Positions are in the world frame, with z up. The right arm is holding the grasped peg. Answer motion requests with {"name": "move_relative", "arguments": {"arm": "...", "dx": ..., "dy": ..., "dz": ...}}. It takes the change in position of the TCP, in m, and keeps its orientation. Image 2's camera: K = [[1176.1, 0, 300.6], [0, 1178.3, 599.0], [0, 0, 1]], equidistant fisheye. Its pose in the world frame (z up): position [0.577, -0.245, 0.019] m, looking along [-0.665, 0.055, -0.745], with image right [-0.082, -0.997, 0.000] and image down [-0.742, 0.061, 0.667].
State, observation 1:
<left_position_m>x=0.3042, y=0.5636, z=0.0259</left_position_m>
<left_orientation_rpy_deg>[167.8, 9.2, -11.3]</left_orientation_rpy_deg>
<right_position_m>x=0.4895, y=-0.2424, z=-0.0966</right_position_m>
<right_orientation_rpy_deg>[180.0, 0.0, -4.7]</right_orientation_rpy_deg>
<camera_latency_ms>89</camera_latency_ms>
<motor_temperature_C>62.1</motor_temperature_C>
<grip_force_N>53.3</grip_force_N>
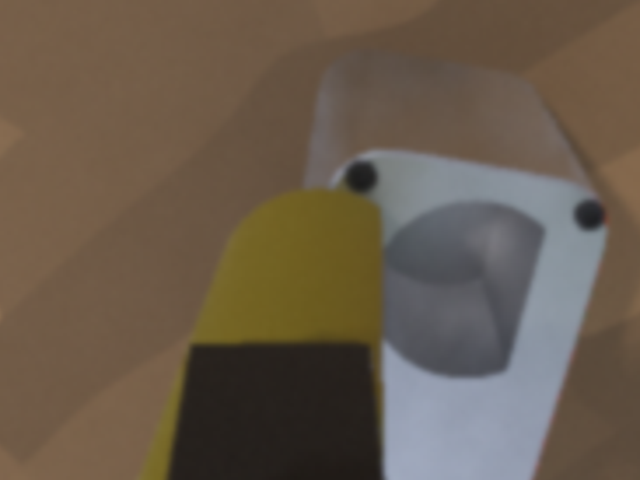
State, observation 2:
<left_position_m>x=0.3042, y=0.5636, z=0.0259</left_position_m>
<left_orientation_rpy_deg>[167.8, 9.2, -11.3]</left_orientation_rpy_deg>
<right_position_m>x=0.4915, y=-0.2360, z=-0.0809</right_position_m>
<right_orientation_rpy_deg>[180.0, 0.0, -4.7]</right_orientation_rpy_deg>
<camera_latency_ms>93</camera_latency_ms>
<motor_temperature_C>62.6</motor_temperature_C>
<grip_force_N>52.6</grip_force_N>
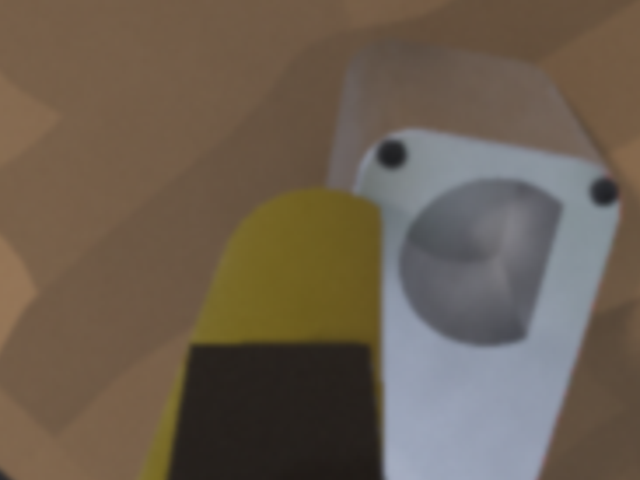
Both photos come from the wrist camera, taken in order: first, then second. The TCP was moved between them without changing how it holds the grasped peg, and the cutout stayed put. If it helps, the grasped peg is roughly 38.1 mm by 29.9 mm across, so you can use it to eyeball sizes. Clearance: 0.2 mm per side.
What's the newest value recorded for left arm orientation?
[167.8, 9.2, -11.3]
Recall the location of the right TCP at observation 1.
x=0.4895, y=-0.2424, z=-0.0966
